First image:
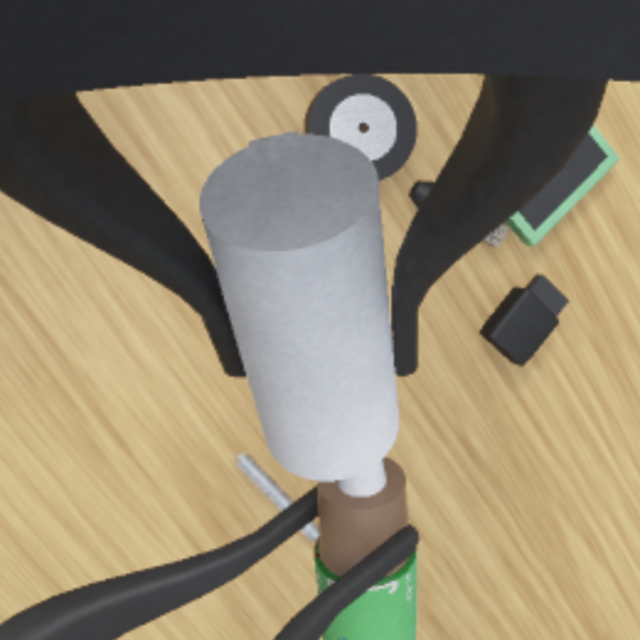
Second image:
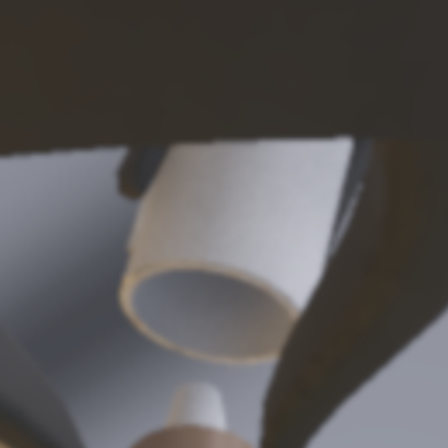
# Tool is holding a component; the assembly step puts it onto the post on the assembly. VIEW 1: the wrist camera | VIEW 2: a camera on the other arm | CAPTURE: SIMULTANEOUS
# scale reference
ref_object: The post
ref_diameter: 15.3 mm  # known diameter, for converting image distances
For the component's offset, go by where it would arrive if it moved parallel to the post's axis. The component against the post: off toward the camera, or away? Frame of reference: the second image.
toward the camera
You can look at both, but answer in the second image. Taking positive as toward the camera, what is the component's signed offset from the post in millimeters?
+6.5 mm
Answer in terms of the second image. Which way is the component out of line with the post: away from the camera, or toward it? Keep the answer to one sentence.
It is out of line toward the camera.
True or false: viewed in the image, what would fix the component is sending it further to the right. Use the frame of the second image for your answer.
False
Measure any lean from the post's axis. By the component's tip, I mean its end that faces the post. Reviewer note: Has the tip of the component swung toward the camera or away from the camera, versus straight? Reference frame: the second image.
The tip has swung 15° away from the camera.
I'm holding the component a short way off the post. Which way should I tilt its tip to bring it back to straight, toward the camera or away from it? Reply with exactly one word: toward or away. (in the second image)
toward
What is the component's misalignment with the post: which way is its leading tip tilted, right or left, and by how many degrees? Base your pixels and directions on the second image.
Left, 10 degrees
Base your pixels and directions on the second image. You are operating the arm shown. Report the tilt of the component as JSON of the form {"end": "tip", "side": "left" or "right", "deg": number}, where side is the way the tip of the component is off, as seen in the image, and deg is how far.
{"end": "tip", "side": "left", "deg": 10}
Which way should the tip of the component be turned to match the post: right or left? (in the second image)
Right
